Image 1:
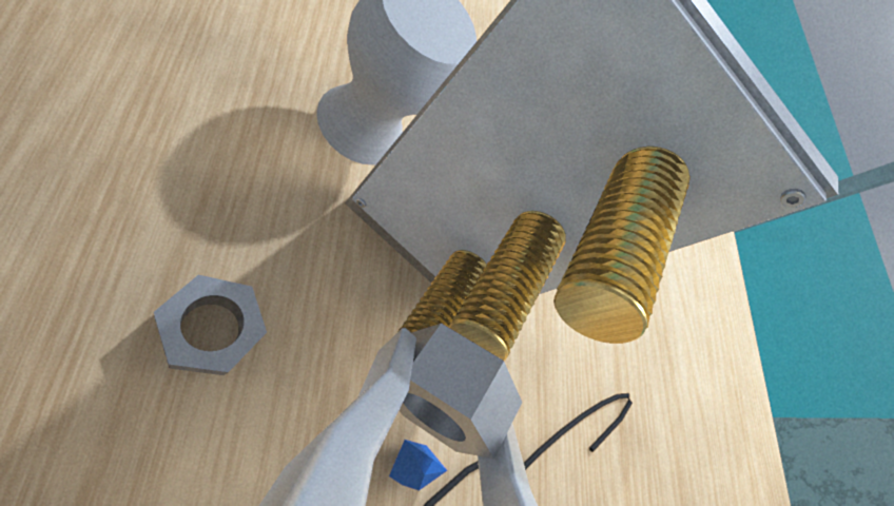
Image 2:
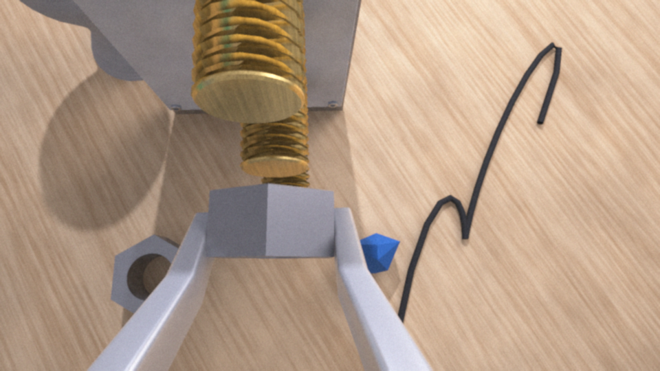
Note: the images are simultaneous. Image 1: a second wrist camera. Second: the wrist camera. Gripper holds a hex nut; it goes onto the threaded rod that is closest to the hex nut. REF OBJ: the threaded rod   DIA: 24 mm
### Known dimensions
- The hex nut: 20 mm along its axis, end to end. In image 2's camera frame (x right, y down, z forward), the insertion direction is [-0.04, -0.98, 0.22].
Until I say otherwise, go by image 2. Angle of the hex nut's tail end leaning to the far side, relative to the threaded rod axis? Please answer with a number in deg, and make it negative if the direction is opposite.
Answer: 1
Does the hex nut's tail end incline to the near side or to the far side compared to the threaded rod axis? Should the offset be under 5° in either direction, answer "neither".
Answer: neither
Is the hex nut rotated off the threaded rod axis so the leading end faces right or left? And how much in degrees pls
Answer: 2° right
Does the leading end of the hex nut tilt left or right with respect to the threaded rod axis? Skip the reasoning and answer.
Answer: Right
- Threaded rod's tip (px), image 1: (476, 343)
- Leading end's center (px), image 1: (464, 365)
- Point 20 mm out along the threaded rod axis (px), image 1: (449, 392)
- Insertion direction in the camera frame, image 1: [0.48, -0.68, 0.56]
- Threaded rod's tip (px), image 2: (274, 169)
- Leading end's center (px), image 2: (275, 196)
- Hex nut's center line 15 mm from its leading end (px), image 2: (274, 241)
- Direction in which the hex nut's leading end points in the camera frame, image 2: [0.00, -0.98, 0.20]
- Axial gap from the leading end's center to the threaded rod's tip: 9.3 mm
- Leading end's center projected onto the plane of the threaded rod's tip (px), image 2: (275, 169)
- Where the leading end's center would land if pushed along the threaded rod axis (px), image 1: (476, 343)
